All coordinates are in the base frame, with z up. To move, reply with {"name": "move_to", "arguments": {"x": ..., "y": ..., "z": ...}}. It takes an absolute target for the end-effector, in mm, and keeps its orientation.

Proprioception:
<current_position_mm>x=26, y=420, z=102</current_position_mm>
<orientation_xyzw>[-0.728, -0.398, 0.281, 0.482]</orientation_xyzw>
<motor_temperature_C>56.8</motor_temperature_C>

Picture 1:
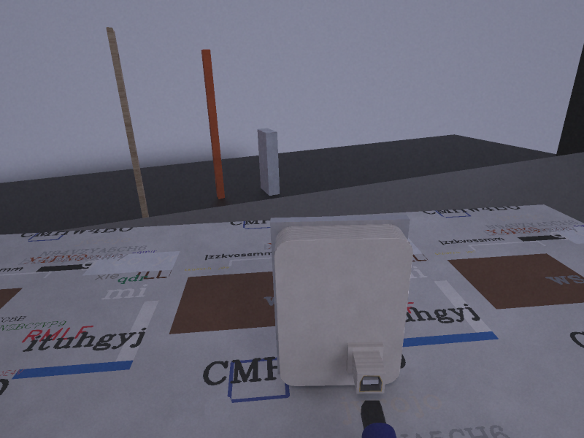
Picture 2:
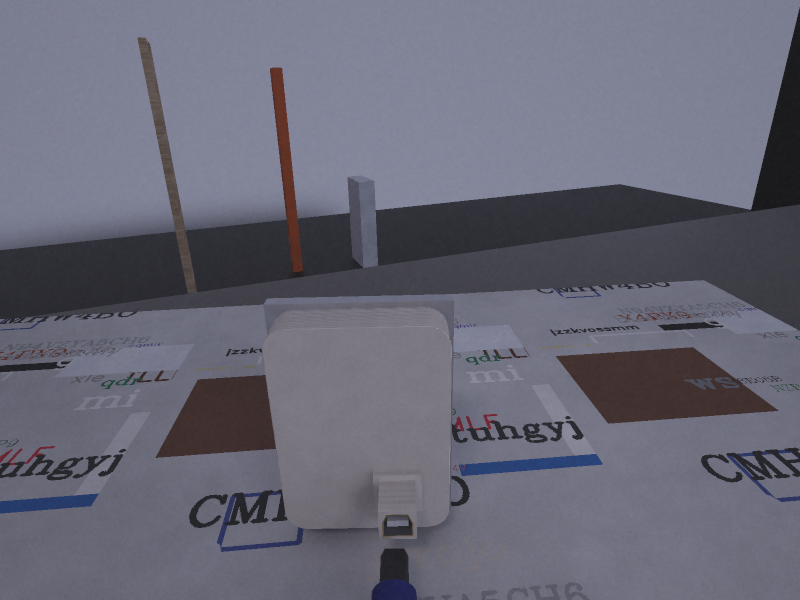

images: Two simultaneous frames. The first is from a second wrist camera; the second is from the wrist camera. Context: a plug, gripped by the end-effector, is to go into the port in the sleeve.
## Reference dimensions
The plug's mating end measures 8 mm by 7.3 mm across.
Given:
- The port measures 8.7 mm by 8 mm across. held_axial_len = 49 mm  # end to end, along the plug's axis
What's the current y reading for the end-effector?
420
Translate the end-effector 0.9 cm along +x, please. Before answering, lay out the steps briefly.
Now at x=26, y=420, z=102
Move by x=9, y=0, z=0
x: 26 + 9 = 35
y: 420 + 0 = 420
z: 102 + 0 = 102
Final answer: {"name": "move_to", "arguments": {"x": 35, "y": 420, "z": 102}}
